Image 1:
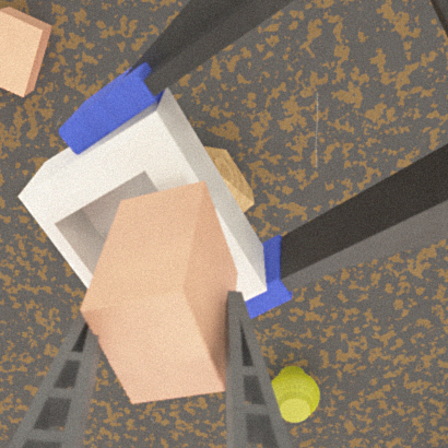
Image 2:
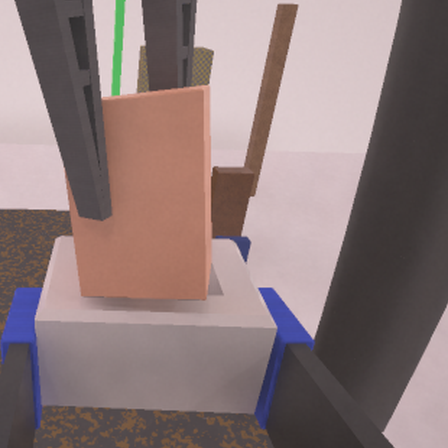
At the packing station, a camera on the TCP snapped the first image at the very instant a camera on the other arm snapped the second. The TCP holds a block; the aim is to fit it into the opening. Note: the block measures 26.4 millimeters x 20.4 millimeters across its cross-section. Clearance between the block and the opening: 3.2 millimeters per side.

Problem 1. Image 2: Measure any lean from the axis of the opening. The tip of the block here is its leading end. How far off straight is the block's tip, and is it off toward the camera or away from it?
7.4°, toward the camera
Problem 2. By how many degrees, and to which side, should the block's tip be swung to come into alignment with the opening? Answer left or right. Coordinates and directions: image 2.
7.6 degrees, left
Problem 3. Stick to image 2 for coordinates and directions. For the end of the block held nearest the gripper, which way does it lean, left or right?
left
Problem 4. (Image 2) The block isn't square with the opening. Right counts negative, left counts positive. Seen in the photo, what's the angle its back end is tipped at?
7.6°
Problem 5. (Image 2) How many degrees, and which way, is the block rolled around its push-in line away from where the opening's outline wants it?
13.4° clockwise.
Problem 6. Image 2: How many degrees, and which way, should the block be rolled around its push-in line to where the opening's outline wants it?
13.4° counterclockwise.
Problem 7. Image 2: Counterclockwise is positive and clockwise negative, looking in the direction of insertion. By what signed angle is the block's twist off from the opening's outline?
-13.4°
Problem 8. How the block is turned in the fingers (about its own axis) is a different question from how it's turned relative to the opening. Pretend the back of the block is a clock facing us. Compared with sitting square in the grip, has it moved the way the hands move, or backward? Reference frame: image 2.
It has moved backward, 23.7°.
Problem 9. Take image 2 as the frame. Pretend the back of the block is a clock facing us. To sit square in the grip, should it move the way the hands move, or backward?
It should move the way the hands move, 23.7°.
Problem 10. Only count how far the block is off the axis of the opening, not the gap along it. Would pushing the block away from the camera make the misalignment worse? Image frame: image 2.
No
